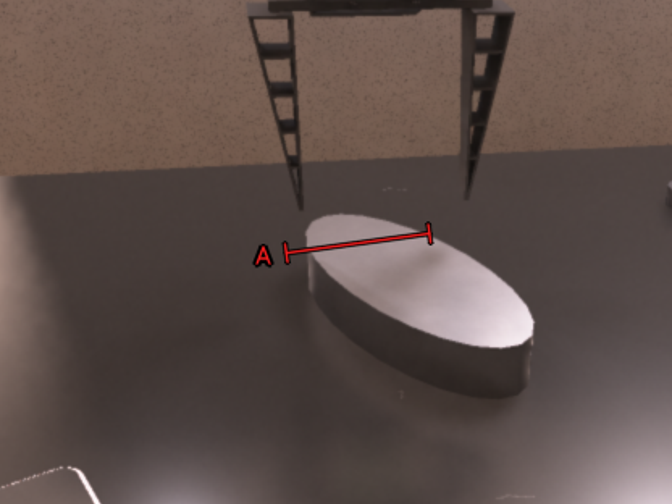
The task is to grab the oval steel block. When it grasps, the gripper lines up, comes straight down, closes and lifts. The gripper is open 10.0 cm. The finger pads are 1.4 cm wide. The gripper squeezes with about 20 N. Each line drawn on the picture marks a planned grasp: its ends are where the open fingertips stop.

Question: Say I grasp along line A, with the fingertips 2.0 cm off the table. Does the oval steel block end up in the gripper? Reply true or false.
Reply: false
